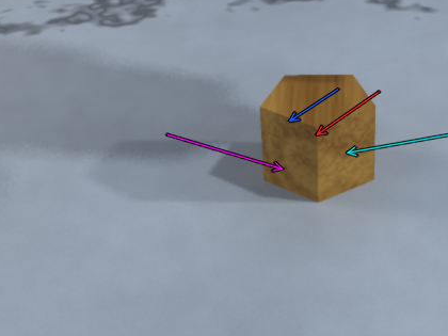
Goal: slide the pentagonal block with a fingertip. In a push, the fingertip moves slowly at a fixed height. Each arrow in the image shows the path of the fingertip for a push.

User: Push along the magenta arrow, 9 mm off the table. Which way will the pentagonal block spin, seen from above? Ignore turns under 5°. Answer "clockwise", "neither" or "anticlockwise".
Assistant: anticlockwise
